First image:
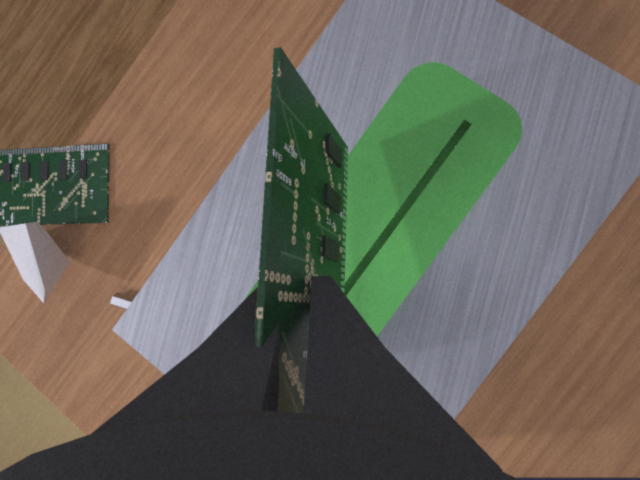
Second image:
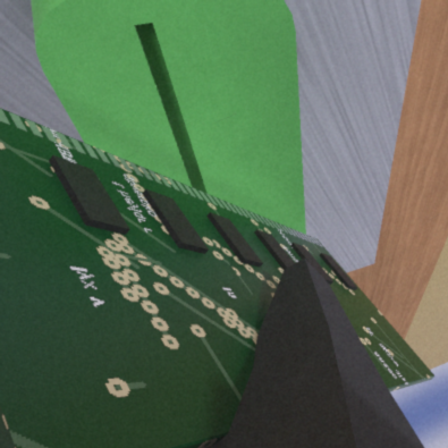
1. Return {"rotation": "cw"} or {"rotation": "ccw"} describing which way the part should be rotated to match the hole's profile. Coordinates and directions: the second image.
{"rotation": "cw"}
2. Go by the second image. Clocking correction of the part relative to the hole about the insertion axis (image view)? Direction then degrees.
CW 36 deg
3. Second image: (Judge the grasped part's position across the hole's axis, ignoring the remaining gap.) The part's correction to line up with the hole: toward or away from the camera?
Away
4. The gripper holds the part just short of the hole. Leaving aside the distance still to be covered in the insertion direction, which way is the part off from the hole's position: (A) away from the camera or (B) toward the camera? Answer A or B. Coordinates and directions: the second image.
B
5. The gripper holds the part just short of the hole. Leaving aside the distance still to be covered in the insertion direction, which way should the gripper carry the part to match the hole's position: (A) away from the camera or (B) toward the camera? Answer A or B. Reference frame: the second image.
A
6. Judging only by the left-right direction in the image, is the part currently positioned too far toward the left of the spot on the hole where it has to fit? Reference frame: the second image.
Yes
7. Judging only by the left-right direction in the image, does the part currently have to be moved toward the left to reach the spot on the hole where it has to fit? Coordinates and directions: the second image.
No
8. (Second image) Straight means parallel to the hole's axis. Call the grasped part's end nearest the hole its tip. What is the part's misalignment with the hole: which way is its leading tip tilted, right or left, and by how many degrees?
Left, 14 degrees
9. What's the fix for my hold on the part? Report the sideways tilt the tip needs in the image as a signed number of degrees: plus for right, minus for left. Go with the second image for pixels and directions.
14°
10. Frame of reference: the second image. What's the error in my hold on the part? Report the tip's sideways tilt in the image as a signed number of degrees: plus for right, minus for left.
-14°
